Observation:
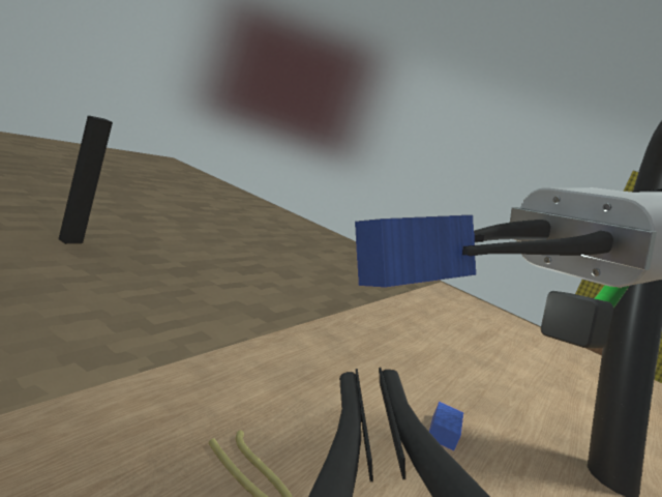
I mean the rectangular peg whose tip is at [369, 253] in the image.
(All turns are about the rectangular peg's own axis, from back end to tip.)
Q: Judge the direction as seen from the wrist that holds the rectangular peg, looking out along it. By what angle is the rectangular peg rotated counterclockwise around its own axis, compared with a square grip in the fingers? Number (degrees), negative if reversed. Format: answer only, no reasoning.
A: -13
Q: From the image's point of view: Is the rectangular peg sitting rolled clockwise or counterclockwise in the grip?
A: counterclockwise
